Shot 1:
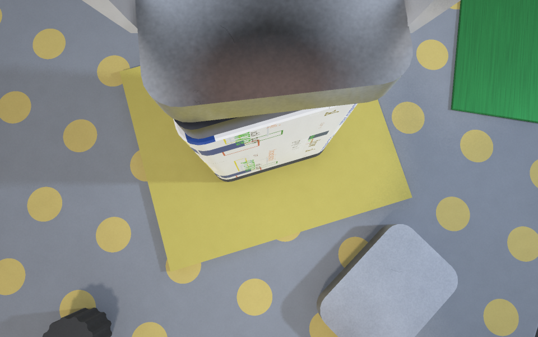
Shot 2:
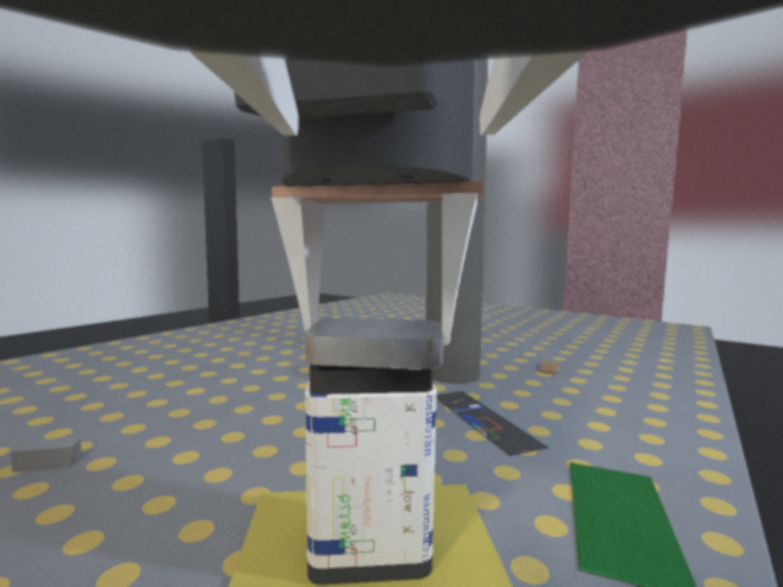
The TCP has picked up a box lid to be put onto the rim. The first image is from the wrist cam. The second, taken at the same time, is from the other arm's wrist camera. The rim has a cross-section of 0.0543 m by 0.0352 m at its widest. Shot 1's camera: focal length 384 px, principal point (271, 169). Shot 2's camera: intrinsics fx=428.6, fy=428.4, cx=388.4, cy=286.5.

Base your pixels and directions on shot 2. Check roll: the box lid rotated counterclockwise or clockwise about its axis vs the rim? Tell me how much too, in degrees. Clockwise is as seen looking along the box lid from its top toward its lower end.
Clockwise, 10°
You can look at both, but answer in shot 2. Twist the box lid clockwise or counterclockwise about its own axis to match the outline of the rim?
Counterclockwise
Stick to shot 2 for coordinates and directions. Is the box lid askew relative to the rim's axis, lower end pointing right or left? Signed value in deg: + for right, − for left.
0
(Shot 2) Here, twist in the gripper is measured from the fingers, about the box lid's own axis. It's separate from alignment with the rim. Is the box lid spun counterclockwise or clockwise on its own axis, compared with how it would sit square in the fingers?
Counterclockwise
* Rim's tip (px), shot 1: (260, 43)
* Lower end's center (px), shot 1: (270, 35)
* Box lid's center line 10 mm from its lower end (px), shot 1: (271, 14)
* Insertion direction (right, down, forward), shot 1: [-0.01, 0.15, 0.99]
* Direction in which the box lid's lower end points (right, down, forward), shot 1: [-0.01, 0.15, 0.99]
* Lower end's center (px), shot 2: (376, 353)
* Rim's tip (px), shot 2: (370, 359)
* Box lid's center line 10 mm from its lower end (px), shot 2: (376, 332)
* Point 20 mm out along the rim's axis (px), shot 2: (370, 316)
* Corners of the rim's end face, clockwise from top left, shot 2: (314, 349), (422, 348), (435, 369), (307, 371)
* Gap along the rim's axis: 2.4 mm
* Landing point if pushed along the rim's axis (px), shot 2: (376, 358)
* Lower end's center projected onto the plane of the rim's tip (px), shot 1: (270, 40)
